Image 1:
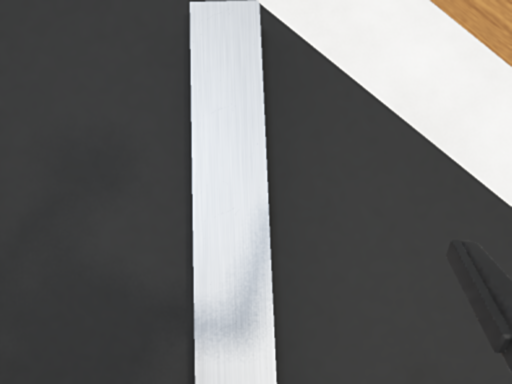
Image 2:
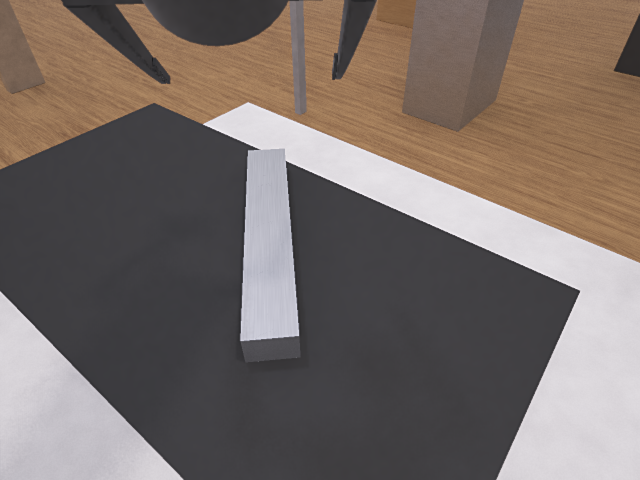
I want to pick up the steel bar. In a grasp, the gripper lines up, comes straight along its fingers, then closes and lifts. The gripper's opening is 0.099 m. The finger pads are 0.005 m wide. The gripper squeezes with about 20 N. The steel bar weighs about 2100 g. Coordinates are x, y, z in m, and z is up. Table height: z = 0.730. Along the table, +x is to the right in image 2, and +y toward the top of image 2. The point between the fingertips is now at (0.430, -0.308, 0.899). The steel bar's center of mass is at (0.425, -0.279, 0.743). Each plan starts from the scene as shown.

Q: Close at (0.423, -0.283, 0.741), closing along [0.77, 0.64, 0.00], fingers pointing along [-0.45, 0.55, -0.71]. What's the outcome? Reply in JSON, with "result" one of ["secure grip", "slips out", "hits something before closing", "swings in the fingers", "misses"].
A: {"result": "slips out"}

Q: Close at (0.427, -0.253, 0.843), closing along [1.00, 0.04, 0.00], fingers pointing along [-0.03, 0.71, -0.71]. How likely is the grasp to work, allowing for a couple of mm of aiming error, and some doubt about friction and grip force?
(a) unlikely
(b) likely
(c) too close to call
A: a

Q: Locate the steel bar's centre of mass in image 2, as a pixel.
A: (269, 233)

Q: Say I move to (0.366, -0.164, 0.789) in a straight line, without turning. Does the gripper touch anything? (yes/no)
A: no

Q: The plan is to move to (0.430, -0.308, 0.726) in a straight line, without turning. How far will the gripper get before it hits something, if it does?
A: About 0.168 m

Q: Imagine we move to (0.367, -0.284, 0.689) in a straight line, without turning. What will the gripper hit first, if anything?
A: The steel bar

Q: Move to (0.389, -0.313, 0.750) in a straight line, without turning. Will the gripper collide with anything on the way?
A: Yes.
